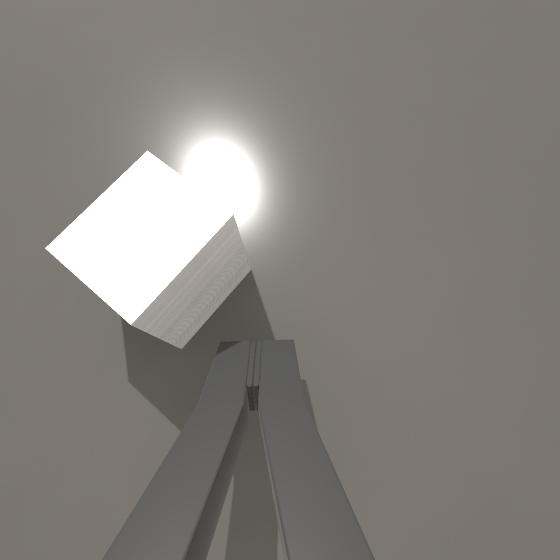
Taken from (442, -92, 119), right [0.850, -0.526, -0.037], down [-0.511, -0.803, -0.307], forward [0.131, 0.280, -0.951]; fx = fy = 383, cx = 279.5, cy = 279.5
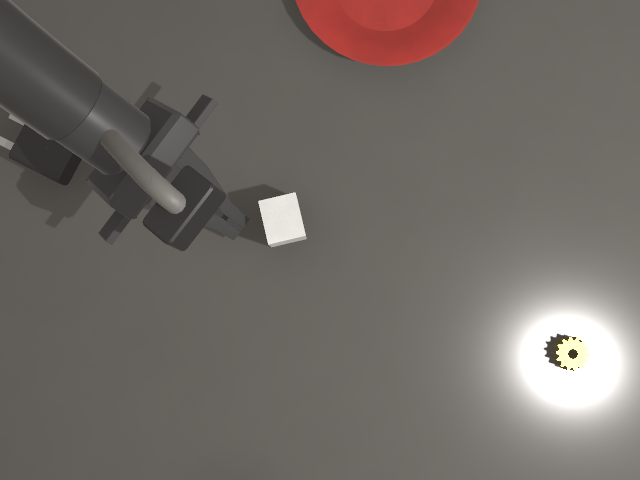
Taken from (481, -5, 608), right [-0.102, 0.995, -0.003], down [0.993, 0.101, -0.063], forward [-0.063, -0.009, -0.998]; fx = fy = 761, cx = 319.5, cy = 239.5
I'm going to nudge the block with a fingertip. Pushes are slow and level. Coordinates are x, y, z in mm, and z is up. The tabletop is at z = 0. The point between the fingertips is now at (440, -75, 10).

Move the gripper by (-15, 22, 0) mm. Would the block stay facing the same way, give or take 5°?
No.

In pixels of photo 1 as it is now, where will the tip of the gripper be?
(176, 317)

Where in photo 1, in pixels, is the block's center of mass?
(166, 260)
